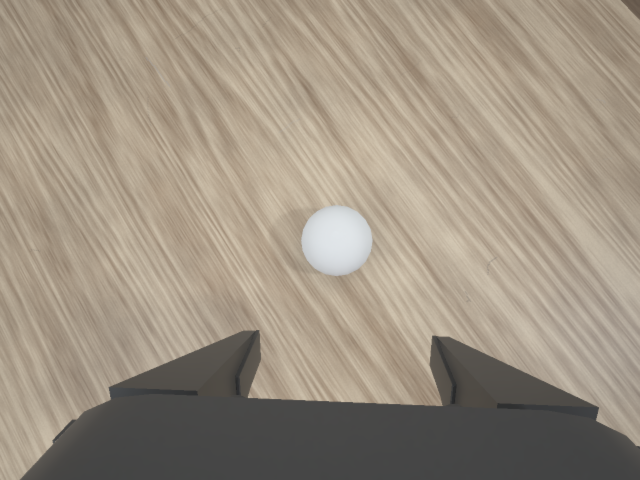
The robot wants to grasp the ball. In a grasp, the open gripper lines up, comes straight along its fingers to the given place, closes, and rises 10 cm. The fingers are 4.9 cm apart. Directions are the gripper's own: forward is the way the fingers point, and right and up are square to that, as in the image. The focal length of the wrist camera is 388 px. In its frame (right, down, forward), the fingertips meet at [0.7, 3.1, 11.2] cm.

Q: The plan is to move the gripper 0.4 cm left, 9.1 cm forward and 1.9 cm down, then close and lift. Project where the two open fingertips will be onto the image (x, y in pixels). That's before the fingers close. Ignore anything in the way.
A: [290, 283] and [383, 286]

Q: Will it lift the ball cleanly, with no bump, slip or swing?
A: No
